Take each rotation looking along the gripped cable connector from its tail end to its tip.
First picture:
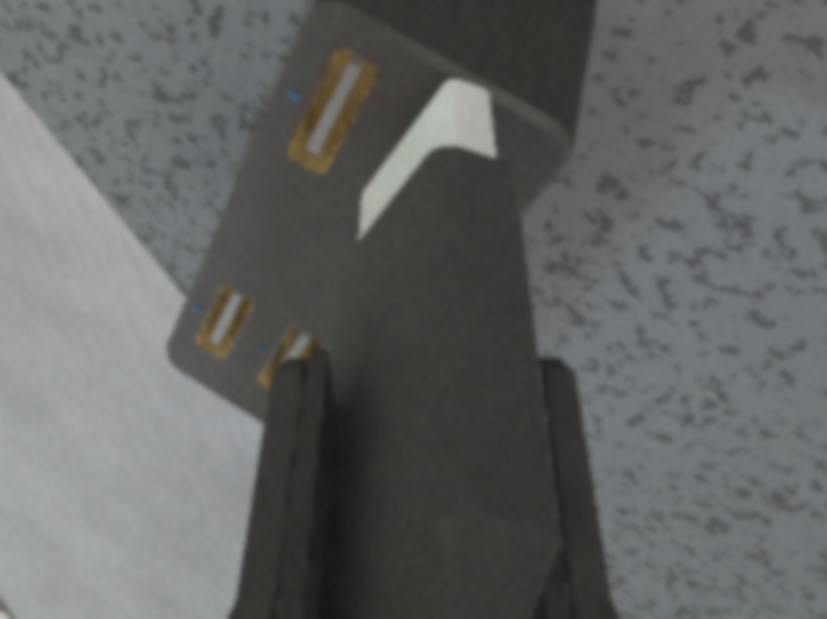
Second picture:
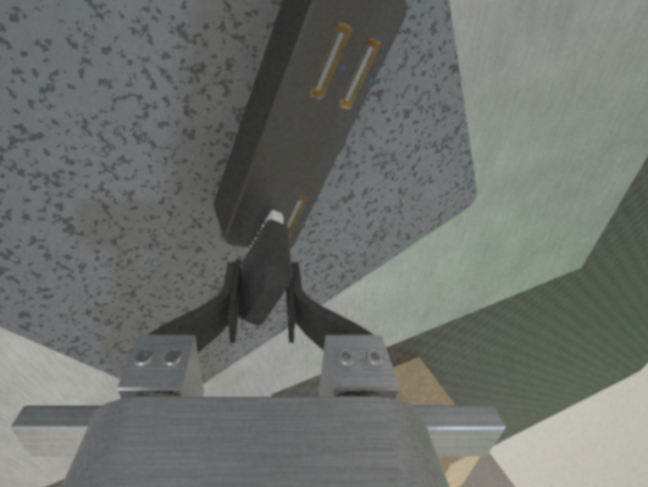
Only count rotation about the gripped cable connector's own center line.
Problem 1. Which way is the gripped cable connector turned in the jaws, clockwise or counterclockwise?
clockwise
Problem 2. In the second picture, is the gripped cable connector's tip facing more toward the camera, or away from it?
away
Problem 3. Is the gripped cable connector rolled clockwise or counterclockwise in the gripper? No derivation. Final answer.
clockwise
